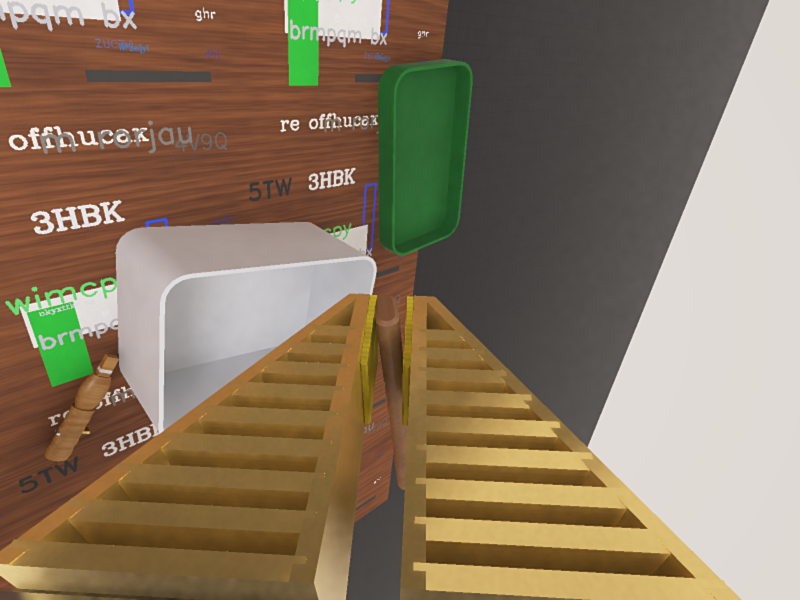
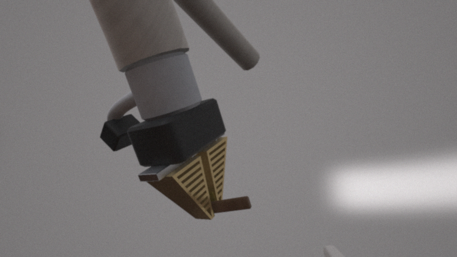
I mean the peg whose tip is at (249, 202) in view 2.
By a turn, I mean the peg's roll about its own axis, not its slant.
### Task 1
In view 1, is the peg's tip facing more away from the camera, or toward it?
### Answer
away
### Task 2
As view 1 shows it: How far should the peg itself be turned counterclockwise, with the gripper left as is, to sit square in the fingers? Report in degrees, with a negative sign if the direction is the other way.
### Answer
-9
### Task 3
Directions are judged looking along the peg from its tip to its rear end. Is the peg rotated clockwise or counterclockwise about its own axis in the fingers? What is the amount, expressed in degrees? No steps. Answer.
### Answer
clockwise, 9 deg
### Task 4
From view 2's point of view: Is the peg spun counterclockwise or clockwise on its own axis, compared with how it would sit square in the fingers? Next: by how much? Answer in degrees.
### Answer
clockwise, 9 deg
